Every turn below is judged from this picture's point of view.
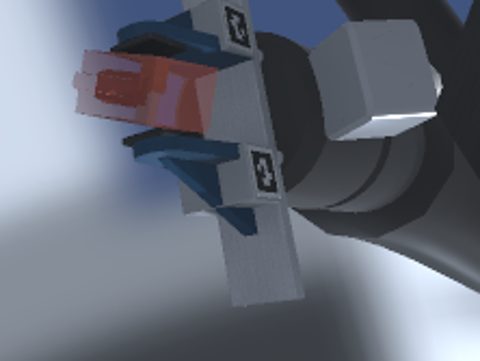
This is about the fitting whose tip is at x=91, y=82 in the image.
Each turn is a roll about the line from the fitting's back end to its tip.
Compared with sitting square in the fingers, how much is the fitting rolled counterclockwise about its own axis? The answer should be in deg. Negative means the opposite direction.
-23
